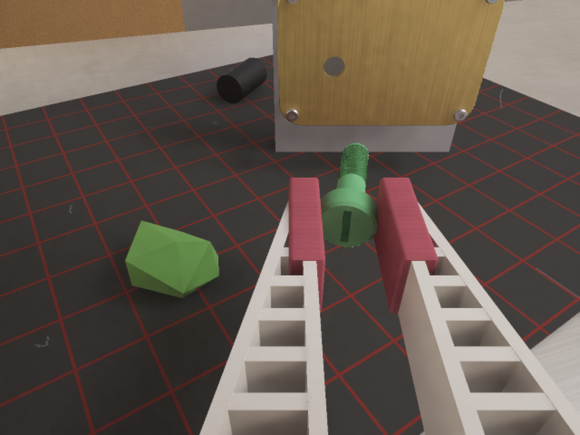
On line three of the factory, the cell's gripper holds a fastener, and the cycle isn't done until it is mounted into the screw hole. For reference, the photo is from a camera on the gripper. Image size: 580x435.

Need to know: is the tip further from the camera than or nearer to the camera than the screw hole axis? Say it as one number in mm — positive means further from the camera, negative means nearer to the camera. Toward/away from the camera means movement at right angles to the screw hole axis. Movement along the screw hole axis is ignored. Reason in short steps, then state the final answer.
Tip at (355, 153), screw hole at (334, 67)
Gap along the axis ≈ 54.5 mm
Pushed straight in, it lands at (340, 81)
Its miss has a component of 15.1 px further from the camera
Scale that way ≈ 2.42 px/mm
Offset = 15.1 / 2.42 = 6.2 mm
Final answer: 6.2
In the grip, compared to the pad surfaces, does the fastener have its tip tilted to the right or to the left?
right
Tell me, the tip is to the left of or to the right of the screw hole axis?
right
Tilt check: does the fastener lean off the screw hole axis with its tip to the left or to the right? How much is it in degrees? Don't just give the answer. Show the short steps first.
Tip at (355, 153)
30 mm back along its center line: (347, 216)
If it were straight, that would be at (369, 216)
The difference has a component of 21.6 px to the left
At about 3.99 px/mm, that's 21.6 / 3.99 = 5.4 mm
Its back end leans asin(5.4 / 30) = 10° that way, so its tip points to the right
Final answer: 10 deg right
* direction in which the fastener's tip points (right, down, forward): [0.18, -0.64, 0.74]
